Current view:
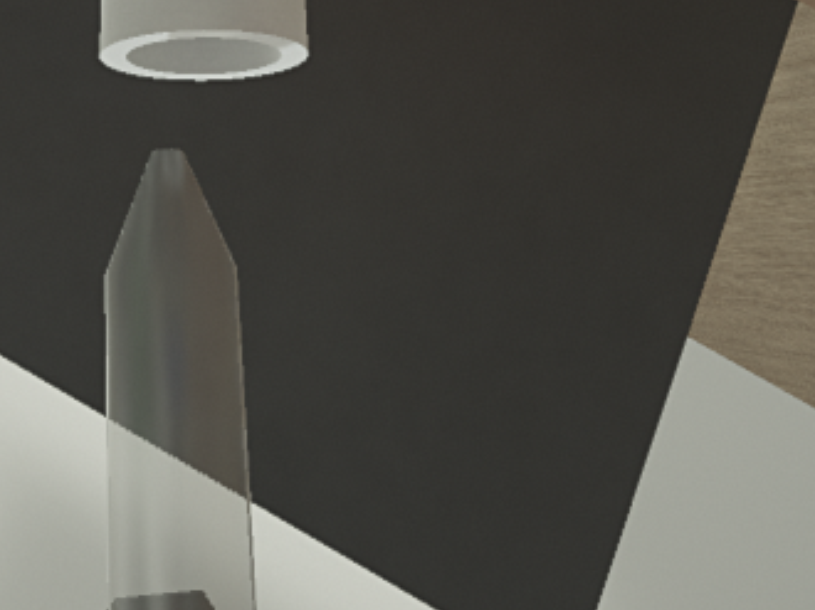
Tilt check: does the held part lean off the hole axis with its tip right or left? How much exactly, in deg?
left, 2°
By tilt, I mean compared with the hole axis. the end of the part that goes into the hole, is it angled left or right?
left
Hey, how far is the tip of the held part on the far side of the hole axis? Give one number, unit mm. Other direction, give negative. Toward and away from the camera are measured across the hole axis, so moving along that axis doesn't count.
4
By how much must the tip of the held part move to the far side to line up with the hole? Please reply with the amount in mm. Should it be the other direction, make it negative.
-4
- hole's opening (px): (204, 57)
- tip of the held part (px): (167, 151)
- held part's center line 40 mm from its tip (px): (179, 519)
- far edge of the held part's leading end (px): (167, 154)
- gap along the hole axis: 11 mm
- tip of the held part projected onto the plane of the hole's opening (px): (167, 64)
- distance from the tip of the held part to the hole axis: 6 mm
